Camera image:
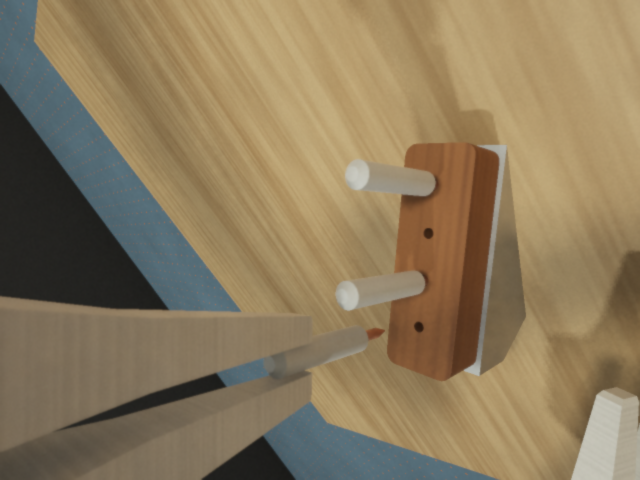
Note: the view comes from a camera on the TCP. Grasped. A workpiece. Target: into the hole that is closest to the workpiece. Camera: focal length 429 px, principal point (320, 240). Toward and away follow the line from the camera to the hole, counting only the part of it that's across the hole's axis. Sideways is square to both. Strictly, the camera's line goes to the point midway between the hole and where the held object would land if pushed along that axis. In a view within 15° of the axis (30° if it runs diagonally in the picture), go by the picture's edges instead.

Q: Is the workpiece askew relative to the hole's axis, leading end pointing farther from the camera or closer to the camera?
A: farther
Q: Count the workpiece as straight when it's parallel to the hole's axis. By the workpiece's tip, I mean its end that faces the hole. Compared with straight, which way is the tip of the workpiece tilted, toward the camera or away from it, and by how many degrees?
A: Away from the camera, 3.6°
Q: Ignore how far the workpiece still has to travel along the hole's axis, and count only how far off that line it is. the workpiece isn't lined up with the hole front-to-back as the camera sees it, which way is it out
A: back, away from the camera
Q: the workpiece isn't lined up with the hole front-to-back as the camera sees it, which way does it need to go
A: forward, toward the camera
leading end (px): (384, 330)
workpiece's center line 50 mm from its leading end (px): (275, 362)
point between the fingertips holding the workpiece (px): (304, 355)
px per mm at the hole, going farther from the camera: 2.5
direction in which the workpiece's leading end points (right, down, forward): [0.64, 0.01, 0.77]
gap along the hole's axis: 11.6 mm
